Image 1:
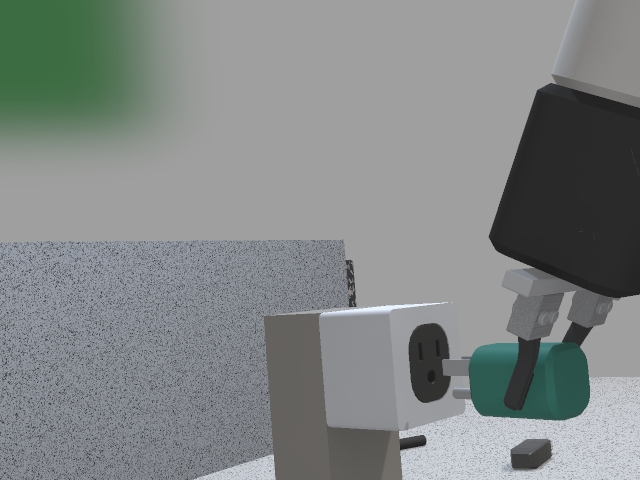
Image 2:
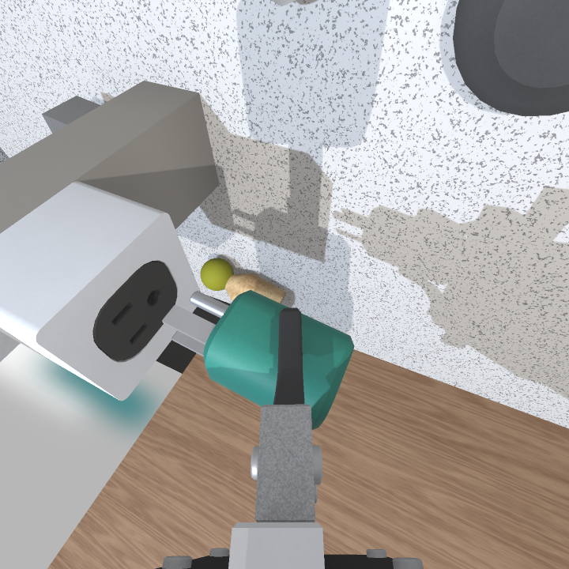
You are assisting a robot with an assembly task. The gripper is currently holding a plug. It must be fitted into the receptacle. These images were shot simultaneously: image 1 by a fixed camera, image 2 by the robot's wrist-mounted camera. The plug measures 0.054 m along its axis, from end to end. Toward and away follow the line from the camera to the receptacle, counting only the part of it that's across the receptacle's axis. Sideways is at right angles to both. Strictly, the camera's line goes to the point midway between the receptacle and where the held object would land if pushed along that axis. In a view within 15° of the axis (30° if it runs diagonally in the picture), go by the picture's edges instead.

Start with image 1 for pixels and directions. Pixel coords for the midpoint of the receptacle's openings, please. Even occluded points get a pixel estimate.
[430, 362]

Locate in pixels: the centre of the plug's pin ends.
[454, 378]

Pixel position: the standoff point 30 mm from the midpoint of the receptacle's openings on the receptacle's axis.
[493, 362]

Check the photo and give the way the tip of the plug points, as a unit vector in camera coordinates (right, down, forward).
[-0.69, 0.09, 0.72]

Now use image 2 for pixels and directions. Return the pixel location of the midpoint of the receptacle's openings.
[142, 311]

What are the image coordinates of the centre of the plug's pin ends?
[182, 310]

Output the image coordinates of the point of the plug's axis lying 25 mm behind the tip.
[249, 343]

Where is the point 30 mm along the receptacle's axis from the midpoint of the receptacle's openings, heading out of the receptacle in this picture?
[219, 348]

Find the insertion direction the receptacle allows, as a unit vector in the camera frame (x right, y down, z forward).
[-0.90, -0.34, 0.27]

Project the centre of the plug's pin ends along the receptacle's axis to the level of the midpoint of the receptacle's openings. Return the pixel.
[155, 298]

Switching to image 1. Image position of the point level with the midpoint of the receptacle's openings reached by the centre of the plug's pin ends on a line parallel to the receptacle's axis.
[430, 378]

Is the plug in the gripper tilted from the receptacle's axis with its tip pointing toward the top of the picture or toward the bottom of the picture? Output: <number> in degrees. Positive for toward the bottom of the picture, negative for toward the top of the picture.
-1

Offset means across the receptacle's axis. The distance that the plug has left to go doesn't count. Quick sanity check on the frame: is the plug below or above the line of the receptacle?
Below

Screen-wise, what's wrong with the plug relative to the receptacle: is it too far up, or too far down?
It's too far down on the screen.

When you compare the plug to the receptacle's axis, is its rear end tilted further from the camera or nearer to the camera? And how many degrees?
5 degrees nearer

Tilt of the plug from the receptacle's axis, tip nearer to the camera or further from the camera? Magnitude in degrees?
5 degrees further
